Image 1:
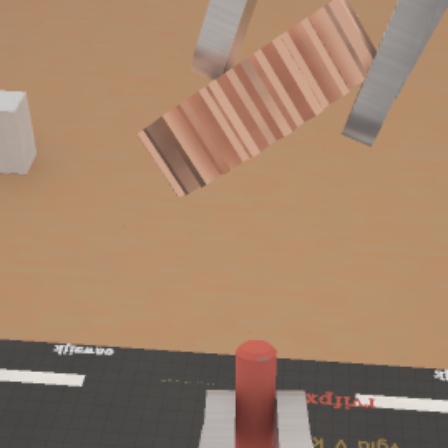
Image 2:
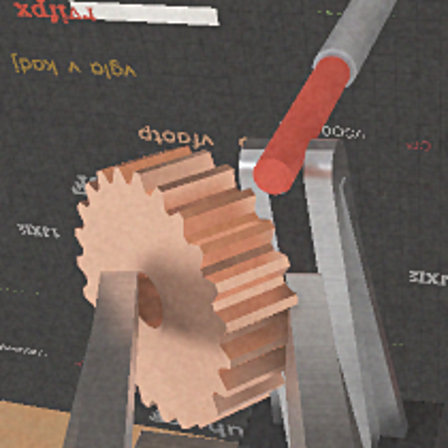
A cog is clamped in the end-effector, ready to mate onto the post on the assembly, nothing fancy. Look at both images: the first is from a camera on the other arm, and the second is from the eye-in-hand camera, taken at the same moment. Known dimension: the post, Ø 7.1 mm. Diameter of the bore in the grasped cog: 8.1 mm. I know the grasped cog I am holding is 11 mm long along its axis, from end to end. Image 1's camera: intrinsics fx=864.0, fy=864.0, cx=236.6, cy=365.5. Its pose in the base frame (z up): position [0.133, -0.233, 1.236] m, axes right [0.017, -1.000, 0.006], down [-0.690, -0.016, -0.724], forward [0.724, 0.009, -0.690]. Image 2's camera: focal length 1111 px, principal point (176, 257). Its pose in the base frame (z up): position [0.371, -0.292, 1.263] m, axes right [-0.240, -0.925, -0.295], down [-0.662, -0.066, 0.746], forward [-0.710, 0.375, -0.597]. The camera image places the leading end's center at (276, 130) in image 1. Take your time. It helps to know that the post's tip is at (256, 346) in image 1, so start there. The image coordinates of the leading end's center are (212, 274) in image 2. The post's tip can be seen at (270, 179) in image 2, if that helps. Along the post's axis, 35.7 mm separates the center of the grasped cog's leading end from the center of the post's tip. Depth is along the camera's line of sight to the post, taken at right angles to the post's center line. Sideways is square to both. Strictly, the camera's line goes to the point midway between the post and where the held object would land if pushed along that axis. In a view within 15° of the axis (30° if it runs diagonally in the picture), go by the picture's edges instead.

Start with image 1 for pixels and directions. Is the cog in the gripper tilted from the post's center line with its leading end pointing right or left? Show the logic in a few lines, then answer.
Leading end at (276, 130)
10 mm back along its center line: (242, 73)
If it were straight, that would be at (278, 63)
The difference has a component of 36.3 px left
At about 6.55 px/mm, that's 36.3 / 6.55 = 5.5 mm
Its rear end leans asin(5.5 / 10) = 33° that way, so its leading end points right
Answer: right
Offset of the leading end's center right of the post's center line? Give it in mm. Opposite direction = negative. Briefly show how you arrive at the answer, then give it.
Leading end at (276, 130), post at (256, 346)
Gap along the axis ≈ 35.7 mm
Pushed straight on, it lands at (270, 334)
Its miss has a component of 13.7 px right
Scale that way ≈ 5.75 px/mm
Offset = 13.7 / 5.75 = 2.4 mm
Answer: 2.4
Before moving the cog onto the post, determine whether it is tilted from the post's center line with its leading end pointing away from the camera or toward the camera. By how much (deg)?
toward, 8°
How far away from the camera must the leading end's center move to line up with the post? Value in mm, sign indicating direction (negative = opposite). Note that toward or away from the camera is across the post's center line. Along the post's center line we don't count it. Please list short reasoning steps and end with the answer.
Image 1: leading end at (276, 130), post at (256, 346)
Image 2: leading end at (212, 274), post at (270, 179)
Let g be the gap along the axis, d the offset away from image 1's camera, and s the offset to the right in image 1
s ≈ 2.4 mm
In image 1 it looks 34.0 mm out along the axis: 0.89 g + 0.45 d = 34.0
In image 2 it looks 15.7 mm out along the axis: 0.56 g - 0.71 d - 0.42 s = 15.7
Solving: g = 35.8 mm, d = 4.7 mm
Answer: -4.7
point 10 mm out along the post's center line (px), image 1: (257, 292)
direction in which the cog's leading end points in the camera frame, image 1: [0.54, 0.80, 0.27]
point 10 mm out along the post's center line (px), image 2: (253, 209)
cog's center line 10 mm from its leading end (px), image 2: (154, 297)
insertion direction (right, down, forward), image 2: [0.35, -0.54, 0.76]
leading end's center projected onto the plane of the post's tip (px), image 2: (282, 155)
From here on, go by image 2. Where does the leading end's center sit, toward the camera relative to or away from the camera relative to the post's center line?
toward
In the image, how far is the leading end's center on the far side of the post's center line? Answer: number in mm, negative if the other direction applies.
-5.3
